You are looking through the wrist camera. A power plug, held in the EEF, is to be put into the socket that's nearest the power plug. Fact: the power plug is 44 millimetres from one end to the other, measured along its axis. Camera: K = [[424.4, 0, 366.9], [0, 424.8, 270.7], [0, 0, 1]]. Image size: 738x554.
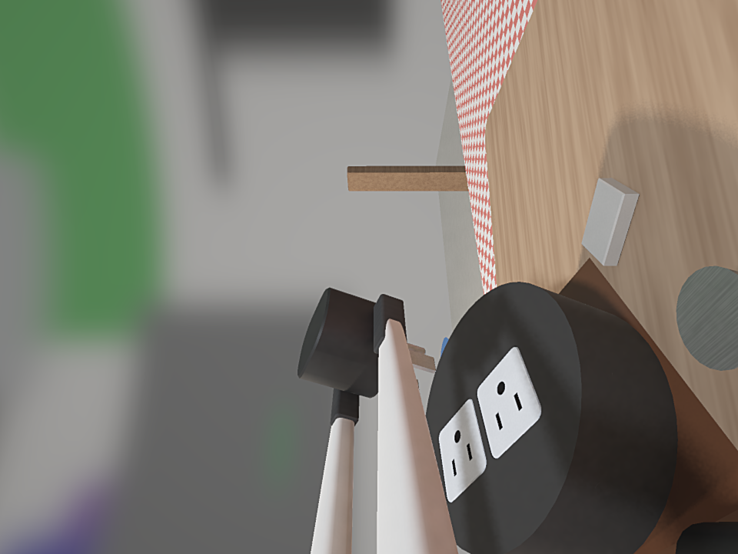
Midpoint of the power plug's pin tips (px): [424, 366]
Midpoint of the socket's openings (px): [504, 400]
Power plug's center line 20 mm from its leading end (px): [375, 350]
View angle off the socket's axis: 56°
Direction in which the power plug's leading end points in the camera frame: [0.92, 0.32, 0.21]
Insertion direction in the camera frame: [0.92, 0.32, 0.21]
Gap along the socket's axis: 35 mm
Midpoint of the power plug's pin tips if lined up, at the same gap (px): [422, 375]
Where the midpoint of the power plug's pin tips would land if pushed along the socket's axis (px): [506, 391]
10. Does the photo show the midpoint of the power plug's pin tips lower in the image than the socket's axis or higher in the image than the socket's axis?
Higher
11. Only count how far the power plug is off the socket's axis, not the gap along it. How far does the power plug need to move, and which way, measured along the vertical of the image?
4 mm toward the bottom
